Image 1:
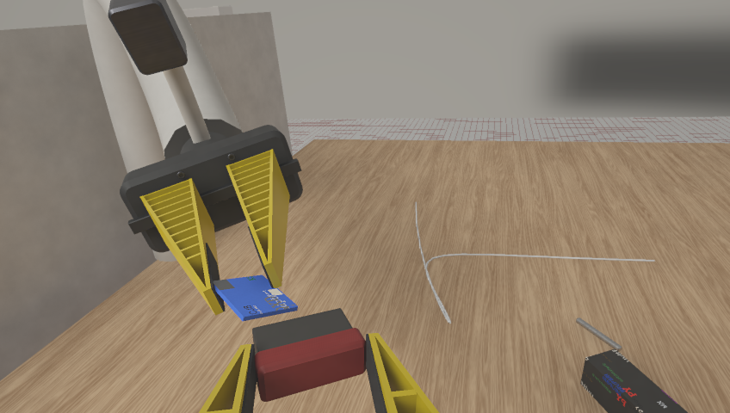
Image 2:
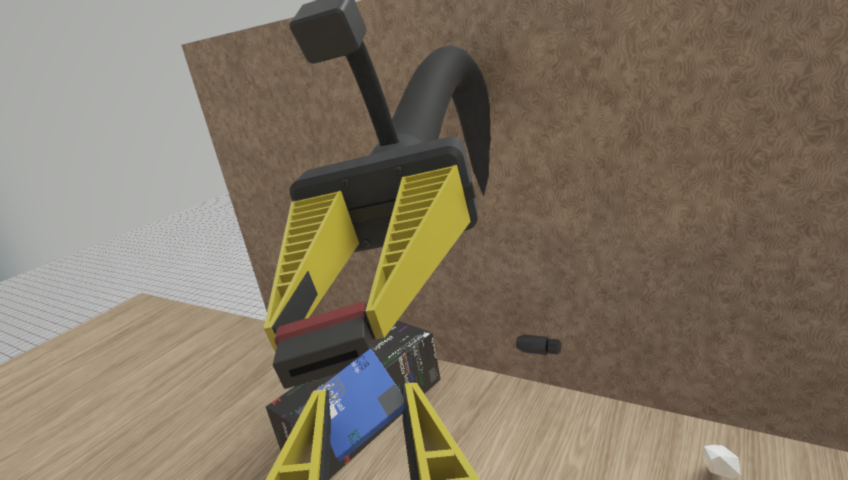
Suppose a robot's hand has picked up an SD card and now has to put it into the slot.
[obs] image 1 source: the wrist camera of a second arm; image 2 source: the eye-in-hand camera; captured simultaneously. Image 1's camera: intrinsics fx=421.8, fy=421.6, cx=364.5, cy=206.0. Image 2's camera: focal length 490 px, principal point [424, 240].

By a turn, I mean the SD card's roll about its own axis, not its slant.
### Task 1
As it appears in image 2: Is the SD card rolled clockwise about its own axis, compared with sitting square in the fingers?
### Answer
no

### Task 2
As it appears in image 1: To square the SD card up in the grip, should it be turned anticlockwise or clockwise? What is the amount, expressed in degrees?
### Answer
anticlockwise, 29.8 degrees

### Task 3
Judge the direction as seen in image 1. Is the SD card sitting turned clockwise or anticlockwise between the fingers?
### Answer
clockwise

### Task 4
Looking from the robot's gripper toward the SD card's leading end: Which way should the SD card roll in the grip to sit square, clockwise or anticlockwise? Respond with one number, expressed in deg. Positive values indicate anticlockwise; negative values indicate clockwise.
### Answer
-29.8

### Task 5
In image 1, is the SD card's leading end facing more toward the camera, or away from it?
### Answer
toward
